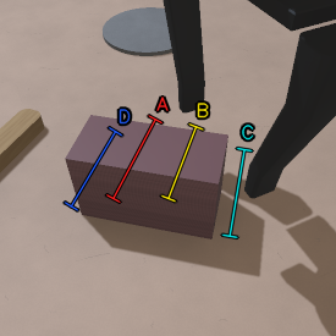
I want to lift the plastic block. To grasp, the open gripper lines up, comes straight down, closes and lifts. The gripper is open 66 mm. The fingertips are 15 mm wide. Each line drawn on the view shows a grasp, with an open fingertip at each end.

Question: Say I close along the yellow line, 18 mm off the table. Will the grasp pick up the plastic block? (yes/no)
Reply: no
